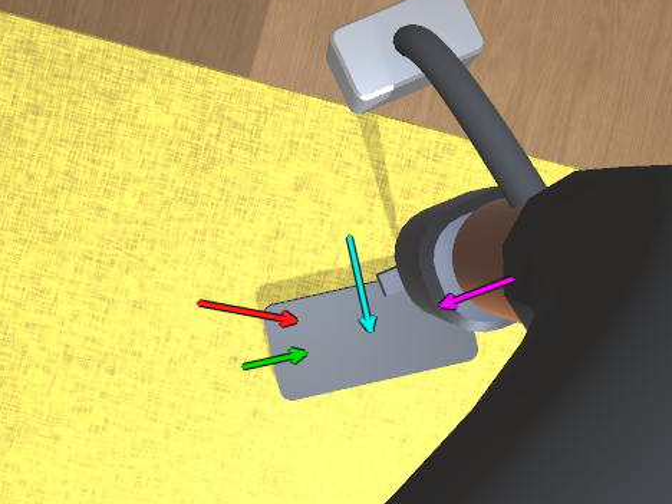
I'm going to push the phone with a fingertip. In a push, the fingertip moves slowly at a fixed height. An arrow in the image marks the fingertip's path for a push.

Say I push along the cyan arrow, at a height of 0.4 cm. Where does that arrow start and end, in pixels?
From [349, 237] to [370, 329]

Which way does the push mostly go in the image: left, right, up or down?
down

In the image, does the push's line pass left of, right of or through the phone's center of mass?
Through it

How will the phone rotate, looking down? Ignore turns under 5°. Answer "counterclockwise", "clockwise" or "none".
none
